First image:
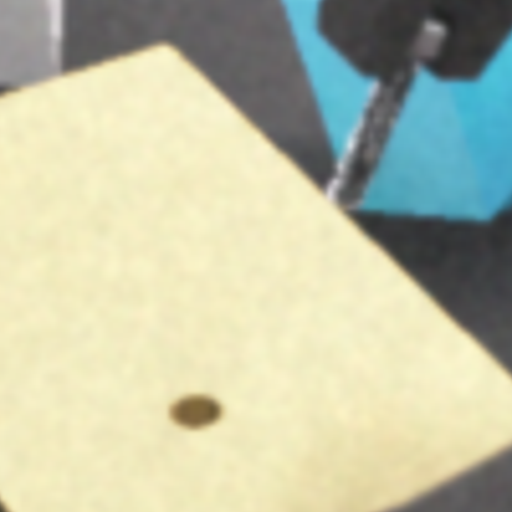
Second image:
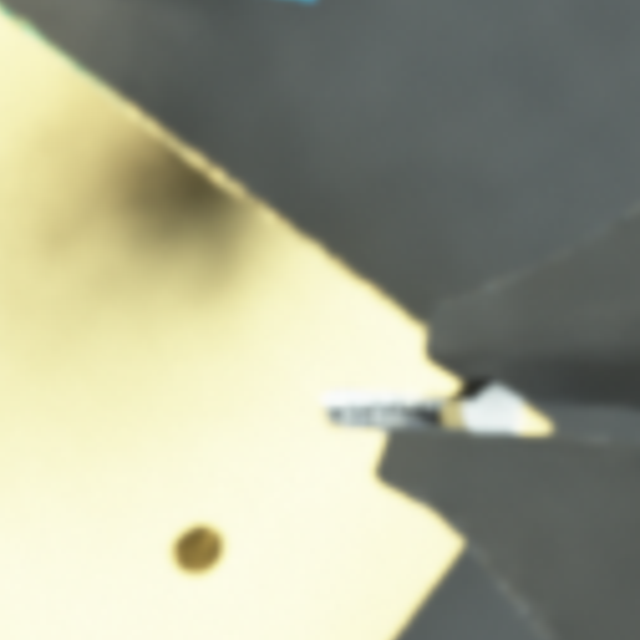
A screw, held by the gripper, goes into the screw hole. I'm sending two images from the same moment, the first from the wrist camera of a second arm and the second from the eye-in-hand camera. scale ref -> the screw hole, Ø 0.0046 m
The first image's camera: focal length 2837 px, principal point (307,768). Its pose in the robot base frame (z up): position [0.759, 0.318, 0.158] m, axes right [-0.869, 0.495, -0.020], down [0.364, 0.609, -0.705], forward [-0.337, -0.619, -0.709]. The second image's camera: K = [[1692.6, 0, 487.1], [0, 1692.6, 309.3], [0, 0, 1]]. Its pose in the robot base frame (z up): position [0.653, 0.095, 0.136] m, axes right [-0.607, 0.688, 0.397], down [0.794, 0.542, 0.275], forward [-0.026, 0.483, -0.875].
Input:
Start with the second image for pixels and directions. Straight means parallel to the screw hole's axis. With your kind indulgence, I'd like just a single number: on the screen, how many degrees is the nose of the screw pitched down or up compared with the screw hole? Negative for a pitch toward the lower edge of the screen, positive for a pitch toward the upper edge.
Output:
-13°

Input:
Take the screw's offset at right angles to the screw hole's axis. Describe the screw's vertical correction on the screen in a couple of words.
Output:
Move it down

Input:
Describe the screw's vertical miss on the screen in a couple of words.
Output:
Too far up
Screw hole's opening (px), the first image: (196,411)
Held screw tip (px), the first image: (343,200)
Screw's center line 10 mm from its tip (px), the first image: (389,93)
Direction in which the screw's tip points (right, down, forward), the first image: [-0.36, 0.73, 0.58]
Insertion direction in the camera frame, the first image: [0.02, 0.70, 0.71]
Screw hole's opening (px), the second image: (198,550)
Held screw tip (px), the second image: (336,409)
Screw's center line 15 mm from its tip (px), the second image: (473,418)
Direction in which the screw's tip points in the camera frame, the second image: [-0.66, 0.00, 0.75]
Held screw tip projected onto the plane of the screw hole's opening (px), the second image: (286,358)
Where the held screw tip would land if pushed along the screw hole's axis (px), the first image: (345,323)
